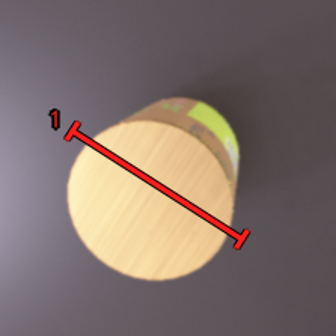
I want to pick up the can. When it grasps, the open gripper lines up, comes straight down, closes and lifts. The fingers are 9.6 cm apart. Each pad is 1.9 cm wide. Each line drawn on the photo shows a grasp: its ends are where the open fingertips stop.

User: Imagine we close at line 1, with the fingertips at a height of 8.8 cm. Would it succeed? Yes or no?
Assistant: Yes
